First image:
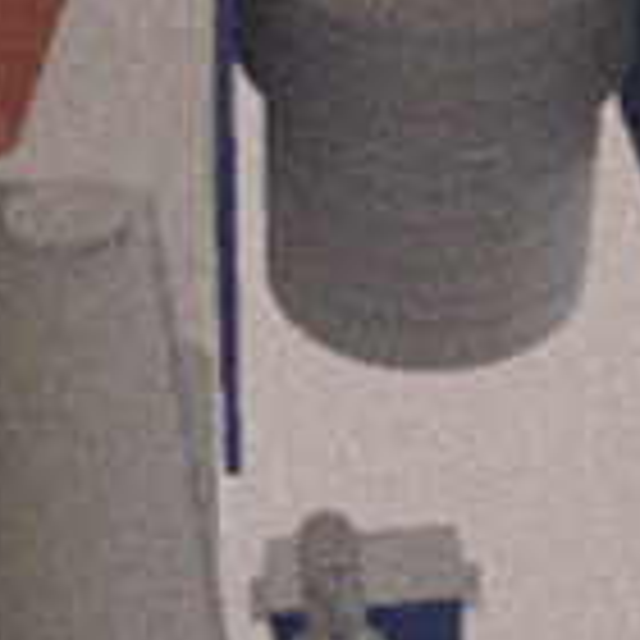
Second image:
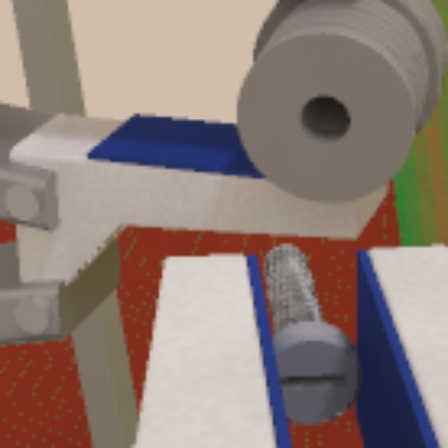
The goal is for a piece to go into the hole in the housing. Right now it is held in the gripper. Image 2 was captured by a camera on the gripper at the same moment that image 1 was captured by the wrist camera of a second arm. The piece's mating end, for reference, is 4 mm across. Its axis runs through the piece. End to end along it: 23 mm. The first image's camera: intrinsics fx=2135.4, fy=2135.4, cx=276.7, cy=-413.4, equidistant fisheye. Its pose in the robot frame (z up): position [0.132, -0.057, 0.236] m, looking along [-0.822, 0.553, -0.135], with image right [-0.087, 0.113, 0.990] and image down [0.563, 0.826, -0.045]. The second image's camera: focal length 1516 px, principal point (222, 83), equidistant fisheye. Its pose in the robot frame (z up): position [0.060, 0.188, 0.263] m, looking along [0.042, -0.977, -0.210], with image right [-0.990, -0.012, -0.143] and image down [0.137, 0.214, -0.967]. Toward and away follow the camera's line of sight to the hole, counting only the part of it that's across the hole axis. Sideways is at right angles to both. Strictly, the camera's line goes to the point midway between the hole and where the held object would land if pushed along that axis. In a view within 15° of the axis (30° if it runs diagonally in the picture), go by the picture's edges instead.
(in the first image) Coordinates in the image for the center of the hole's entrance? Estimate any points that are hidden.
(426, 265)
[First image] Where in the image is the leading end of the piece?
(326, 535)
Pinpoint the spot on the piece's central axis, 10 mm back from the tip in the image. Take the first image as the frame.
(333, 603)
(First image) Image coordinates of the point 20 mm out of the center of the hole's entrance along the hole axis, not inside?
(416, 506)
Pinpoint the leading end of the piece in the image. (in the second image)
(285, 265)
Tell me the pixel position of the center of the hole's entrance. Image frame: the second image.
(325, 119)
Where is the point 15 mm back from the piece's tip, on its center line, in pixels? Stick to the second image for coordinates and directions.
(301, 335)
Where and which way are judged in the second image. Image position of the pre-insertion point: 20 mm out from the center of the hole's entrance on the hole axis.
(290, 196)
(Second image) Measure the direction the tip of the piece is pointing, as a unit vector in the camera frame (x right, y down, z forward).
[-0.05, -0.26, 0.96]
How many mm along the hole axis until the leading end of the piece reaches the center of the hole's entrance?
22.3 mm
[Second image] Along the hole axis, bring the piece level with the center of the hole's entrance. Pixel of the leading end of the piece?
(324, 171)
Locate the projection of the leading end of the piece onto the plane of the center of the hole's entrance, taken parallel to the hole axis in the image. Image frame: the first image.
(328, 270)
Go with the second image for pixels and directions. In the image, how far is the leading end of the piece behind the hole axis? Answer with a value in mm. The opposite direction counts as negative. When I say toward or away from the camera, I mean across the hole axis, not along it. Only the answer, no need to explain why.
5.2
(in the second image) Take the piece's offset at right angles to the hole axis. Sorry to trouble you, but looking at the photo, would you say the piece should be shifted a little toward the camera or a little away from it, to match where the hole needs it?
toward
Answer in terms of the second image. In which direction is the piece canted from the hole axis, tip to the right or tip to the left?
Left
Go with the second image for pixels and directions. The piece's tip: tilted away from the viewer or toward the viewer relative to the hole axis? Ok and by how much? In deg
9° away
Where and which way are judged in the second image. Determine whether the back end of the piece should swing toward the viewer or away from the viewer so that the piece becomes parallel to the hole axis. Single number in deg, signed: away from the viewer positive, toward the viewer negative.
9
